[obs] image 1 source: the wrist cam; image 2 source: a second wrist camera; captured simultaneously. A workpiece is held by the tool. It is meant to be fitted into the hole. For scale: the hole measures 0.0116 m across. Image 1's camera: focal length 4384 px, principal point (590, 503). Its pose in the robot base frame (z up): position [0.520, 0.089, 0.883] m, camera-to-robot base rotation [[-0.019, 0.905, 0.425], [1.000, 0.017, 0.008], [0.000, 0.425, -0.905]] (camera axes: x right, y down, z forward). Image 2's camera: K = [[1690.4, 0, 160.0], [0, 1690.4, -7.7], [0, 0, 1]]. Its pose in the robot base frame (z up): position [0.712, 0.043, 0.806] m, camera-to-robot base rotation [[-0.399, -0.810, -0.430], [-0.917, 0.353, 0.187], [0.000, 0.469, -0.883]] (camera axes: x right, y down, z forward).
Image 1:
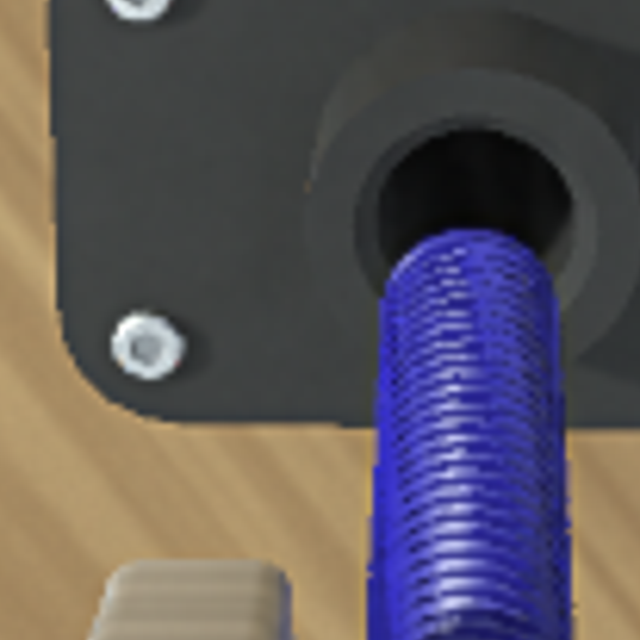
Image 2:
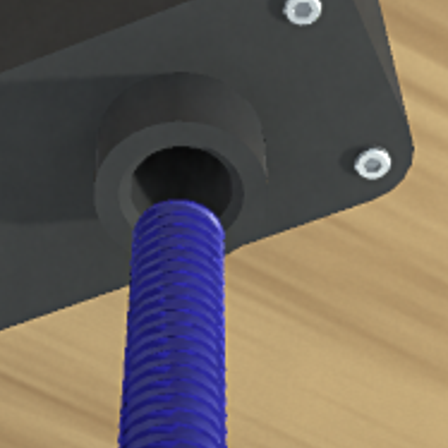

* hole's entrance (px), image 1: (475, 230)
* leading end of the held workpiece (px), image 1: (471, 307)
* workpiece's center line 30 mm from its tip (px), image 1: (470, 550)
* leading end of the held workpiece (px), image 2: (178, 235)
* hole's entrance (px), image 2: (181, 195)
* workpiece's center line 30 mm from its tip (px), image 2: (172, 430)
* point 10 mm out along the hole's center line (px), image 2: (182, 249)
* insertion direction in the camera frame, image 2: [0.00, -0.47, 0.88]
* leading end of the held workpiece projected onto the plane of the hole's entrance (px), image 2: (177, 188)
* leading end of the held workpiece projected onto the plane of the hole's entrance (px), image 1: (474, 248)

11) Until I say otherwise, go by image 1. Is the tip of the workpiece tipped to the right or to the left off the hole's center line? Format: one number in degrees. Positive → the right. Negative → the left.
-1

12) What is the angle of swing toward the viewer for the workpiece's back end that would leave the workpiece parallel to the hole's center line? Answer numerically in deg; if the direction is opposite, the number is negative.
1

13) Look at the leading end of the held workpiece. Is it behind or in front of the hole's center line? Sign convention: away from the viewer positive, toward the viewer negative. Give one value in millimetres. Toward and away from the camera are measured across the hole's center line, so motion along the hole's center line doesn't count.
1.1

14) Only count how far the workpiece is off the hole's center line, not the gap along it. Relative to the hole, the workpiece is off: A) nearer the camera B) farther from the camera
B

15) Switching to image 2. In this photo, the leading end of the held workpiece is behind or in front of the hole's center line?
in front

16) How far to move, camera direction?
1.0 mm away from the camera.
